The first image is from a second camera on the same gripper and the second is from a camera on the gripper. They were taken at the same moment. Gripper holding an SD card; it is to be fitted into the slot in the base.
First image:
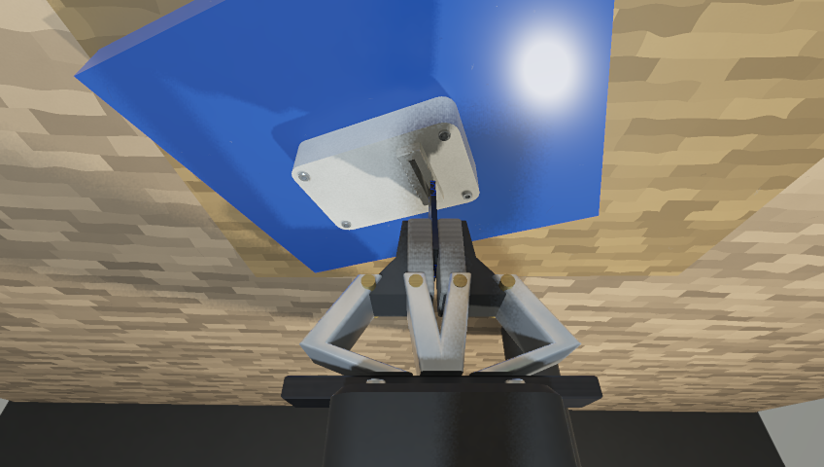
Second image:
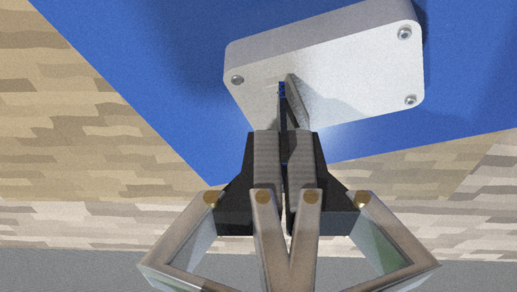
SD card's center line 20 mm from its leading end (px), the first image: (433, 239)
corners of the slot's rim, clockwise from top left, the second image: (276, 91), (282, 90), (300, 127), (294, 128)
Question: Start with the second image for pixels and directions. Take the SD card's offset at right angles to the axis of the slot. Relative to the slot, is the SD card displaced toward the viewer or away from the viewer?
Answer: Toward the viewer
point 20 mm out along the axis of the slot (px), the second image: (291, 151)
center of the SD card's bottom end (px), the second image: (280, 103)
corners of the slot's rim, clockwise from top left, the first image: (408, 160), (414, 159), (434, 198), (428, 199)
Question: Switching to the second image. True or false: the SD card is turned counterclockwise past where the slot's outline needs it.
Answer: False
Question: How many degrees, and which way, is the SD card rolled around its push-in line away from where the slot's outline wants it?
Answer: 21° clockwise.
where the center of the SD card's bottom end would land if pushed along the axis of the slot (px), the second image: (279, 96)
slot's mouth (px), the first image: (422, 180)
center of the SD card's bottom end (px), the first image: (431, 200)
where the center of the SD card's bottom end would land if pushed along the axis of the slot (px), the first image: (431, 194)
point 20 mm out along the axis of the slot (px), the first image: (423, 220)
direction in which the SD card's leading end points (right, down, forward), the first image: [0.00, -0.82, 0.58]
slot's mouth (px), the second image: (289, 110)
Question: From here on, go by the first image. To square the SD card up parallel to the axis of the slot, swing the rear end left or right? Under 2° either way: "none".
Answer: none
